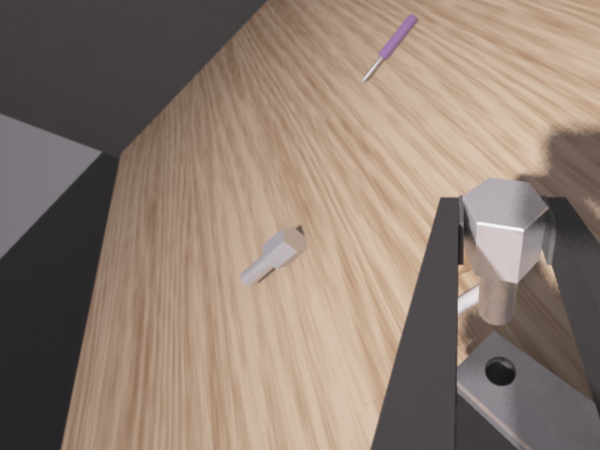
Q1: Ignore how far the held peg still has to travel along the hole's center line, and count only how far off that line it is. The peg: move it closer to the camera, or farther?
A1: Farther
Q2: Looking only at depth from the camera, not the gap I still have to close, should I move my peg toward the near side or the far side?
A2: Toward the far side.
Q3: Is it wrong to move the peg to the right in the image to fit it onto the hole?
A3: No
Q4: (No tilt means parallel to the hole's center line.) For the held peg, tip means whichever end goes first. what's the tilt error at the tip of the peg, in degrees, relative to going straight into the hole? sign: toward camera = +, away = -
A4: -10°
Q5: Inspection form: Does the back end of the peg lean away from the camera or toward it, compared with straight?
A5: The back end leans 10° toward the camera.
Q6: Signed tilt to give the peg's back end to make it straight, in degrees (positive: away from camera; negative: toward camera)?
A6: +10°
